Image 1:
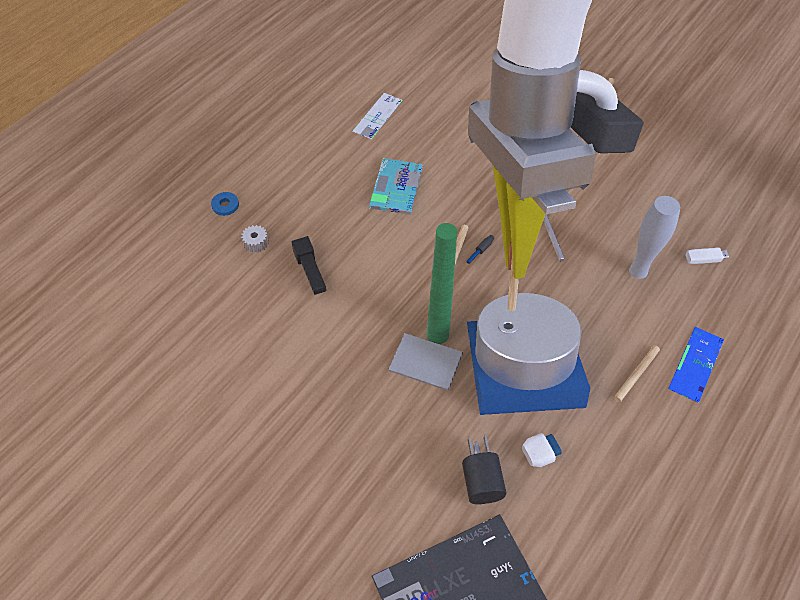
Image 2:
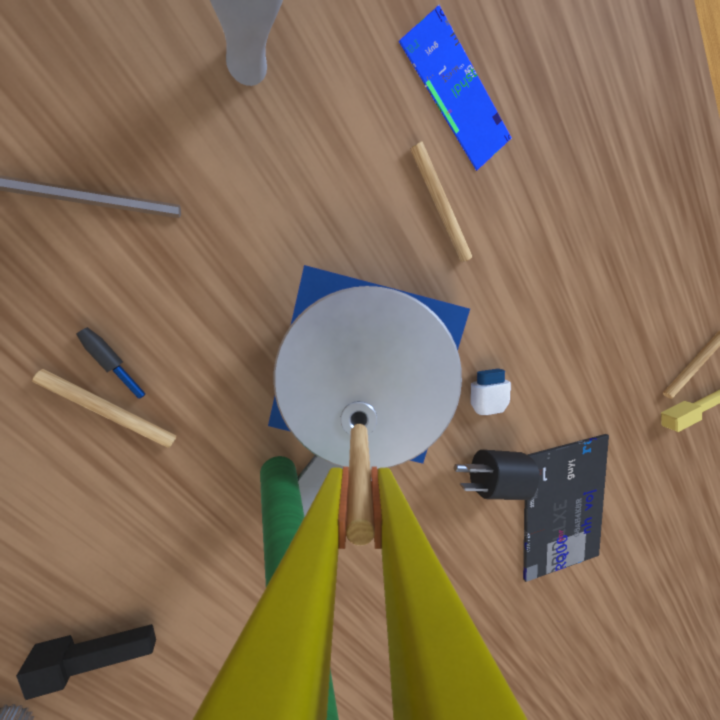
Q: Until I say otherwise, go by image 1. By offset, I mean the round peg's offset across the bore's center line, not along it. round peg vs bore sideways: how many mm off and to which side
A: 1 mm, right

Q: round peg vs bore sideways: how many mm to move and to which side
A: 1 mm, left
